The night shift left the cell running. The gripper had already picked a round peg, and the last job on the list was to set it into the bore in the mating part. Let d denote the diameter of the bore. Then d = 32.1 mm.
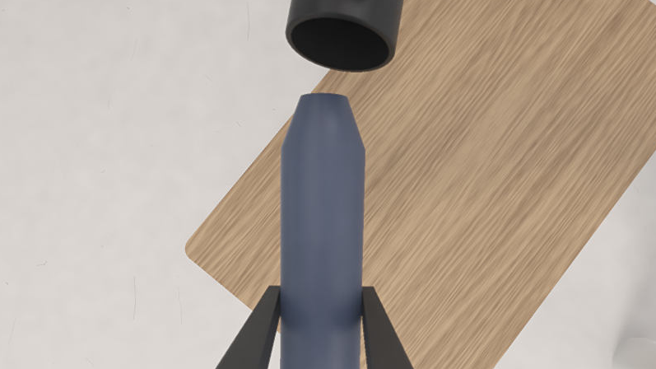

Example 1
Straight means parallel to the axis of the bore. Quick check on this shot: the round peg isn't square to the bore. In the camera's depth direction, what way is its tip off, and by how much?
Toward the camera, 10°
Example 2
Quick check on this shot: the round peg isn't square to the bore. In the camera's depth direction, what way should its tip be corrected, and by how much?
Away from the camera, 10°
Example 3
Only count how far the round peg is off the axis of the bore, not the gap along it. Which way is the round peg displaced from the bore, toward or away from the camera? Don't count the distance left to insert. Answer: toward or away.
away
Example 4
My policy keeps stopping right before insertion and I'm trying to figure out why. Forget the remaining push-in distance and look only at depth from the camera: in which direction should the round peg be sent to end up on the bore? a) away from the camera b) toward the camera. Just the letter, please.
b
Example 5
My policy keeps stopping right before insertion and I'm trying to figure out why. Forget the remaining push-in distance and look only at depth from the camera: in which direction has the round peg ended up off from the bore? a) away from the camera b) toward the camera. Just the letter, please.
a
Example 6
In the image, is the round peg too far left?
Yes
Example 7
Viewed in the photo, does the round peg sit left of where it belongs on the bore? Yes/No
Yes
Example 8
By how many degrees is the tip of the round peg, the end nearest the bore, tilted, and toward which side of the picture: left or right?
9° to the left
